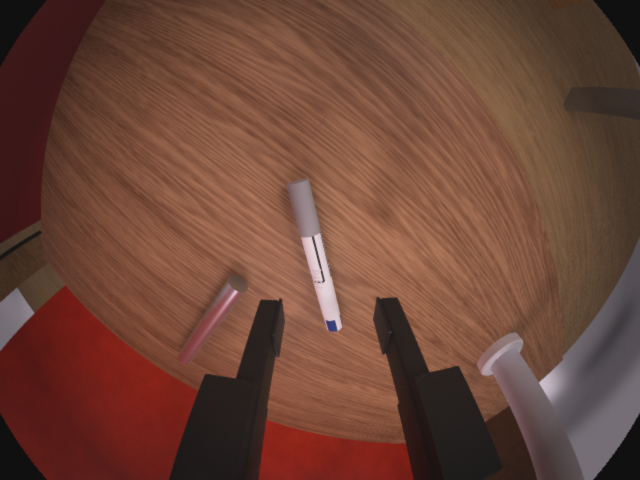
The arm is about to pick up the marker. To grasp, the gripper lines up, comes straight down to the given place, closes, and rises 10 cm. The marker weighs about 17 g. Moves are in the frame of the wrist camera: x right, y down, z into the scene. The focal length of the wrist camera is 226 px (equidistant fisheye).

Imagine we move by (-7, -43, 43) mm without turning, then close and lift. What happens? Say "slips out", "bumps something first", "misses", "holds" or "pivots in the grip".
holds
